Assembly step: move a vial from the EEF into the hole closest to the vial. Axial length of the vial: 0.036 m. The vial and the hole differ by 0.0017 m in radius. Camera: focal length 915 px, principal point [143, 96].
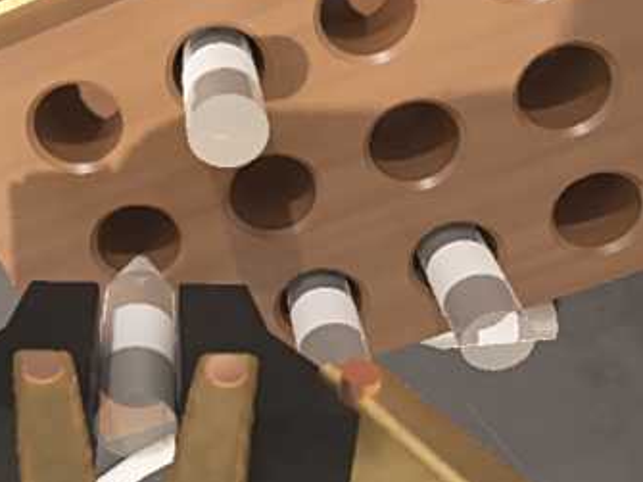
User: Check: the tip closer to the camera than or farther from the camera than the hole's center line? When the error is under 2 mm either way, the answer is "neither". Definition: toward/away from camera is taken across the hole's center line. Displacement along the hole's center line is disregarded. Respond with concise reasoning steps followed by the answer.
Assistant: Tip at [141, 262], hole at [138, 245]
Gap along the axis ≈ 2.9 mm
Pushed straight in, it lands at [141, 252]
Its miss has a component of 7.0 px farther from the camera
Scale that way ≈ 5.15 px/mm
Offset = 7.0 / 5.15 = 1.4 mm
=> neither

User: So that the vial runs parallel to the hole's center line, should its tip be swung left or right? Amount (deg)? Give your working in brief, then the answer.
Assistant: Tip at [141, 262]
30 mm back along its center line: [136, 394]
If it were straight, that would be at [136, 395]
The difference has a component of 0.1 px left
At about 7.63 px/mm, that's 0.1 / 7.63 = 0.0 mm
Its rear end leans asin(0.0 / 30) = 0° that way
=> 0°

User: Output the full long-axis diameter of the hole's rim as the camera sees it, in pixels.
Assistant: 86

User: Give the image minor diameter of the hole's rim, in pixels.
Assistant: 72

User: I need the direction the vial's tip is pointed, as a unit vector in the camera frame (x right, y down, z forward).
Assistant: [0.02, -0.41, 0.91]

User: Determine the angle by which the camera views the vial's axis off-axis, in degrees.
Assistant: 34
